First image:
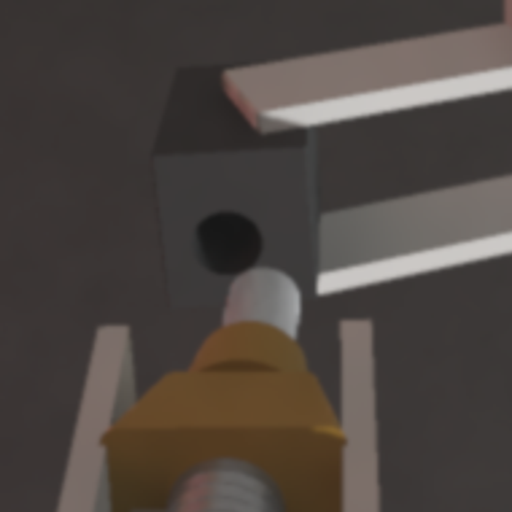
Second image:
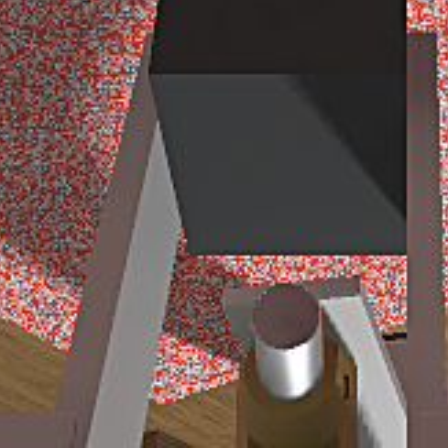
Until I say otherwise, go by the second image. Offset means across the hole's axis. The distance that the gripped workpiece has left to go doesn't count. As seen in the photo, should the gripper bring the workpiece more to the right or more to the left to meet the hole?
It should bring it more to the right.
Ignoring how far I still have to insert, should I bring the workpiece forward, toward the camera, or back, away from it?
I should bring it back.
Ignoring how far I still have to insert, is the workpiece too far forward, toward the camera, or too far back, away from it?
It's too far forward.
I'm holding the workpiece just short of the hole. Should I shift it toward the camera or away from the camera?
I should shift it away from the camera.
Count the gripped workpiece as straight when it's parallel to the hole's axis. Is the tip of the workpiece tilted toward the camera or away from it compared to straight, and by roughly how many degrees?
Toward the camera, 2°
